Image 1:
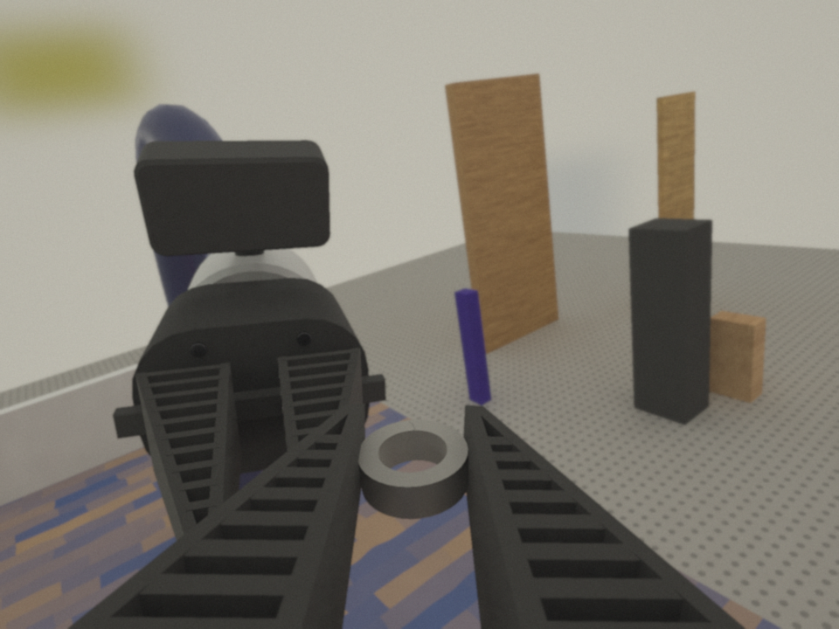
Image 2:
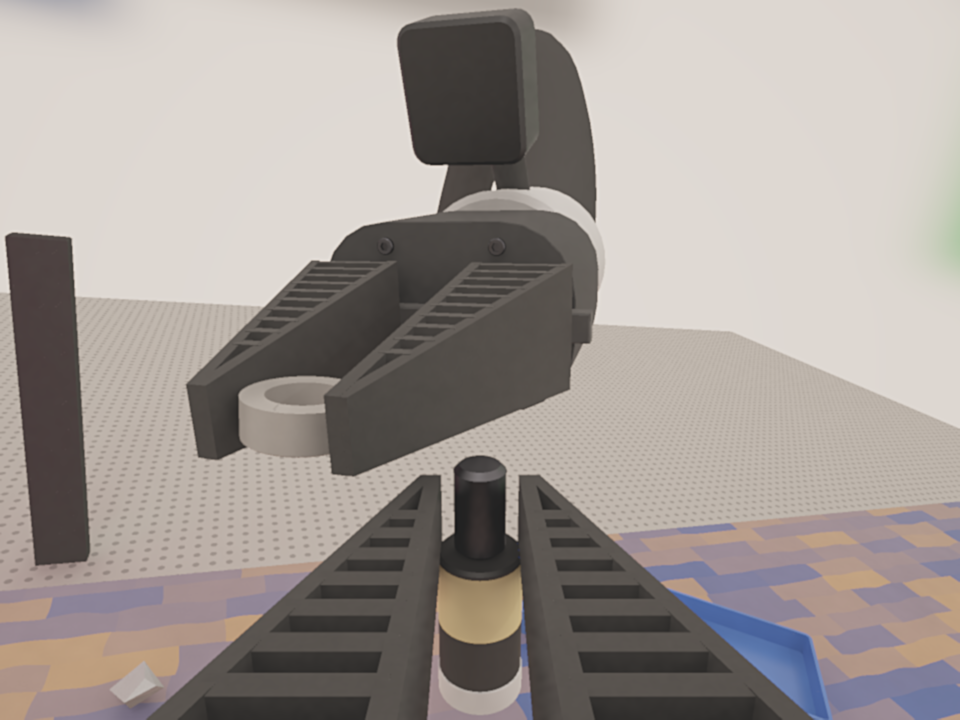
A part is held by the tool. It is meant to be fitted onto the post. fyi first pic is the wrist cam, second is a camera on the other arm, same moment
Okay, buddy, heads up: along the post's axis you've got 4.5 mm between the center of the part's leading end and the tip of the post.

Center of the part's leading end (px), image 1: (415, 481)
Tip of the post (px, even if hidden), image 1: (257, 519)
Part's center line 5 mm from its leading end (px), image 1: (413, 461)
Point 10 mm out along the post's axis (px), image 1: (251, 478)
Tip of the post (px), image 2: (479, 463)
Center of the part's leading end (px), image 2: (305, 434)
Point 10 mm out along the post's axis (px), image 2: (479, 412)
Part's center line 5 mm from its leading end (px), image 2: (305, 408)
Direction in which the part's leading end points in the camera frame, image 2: [-0.07, 0.97, 0.24]
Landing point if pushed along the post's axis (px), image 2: (306, 456)
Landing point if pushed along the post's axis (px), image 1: (415, 499)

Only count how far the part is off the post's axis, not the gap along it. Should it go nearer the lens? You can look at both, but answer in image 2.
Yes

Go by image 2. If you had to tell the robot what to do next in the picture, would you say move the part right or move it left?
I'd say move it right.

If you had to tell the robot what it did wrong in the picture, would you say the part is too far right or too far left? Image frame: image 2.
I'd say it's too far left.

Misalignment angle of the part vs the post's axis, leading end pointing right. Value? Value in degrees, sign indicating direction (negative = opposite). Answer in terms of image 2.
-4

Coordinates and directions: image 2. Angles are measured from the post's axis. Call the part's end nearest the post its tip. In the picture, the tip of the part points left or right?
left
